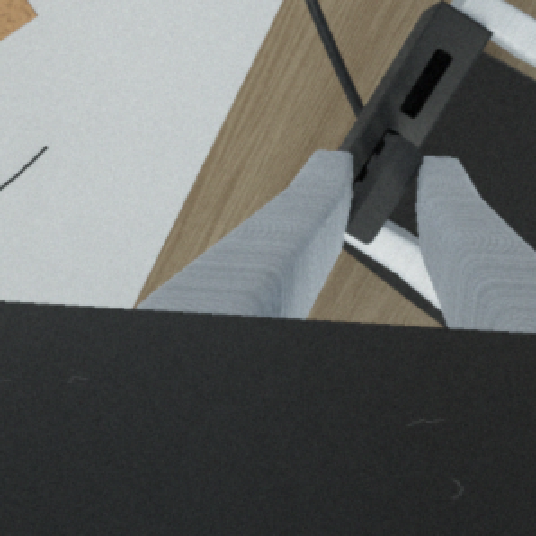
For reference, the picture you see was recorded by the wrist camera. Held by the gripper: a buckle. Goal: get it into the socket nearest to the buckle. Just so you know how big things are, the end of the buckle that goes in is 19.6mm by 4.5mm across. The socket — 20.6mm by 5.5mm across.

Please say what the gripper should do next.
It's lined up and straight, so guide it straight in.

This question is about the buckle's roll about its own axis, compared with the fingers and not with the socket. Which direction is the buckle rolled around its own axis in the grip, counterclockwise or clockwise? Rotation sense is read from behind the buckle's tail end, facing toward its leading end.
clockwise

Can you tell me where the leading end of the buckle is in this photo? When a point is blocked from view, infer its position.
(377, 163)

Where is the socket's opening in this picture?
(376, 162)

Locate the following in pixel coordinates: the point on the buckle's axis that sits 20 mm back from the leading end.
(379, 175)

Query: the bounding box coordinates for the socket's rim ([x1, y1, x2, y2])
[349, 126, 404, 198]

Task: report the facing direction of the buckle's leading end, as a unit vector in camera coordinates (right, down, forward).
[-0.03, -0.14, 0.99]

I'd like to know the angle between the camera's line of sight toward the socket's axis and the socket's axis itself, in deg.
9

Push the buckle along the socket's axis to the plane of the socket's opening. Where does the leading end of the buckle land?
(377, 162)
